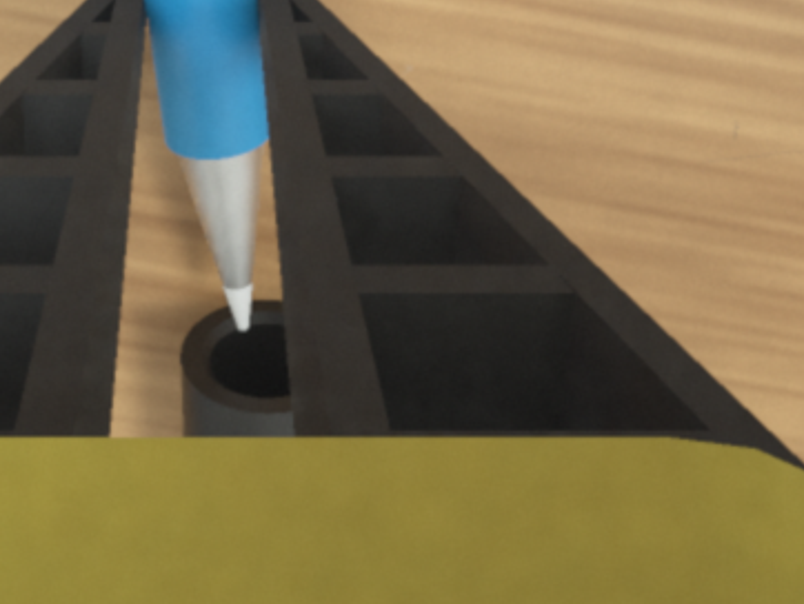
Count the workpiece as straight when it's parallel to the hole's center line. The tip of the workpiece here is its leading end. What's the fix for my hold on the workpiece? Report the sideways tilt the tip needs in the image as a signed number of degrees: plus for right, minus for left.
-4.9°
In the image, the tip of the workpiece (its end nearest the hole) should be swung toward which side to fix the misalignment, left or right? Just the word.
left
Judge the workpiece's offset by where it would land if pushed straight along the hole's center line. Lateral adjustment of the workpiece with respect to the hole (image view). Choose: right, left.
Right
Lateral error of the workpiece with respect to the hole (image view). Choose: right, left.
Left
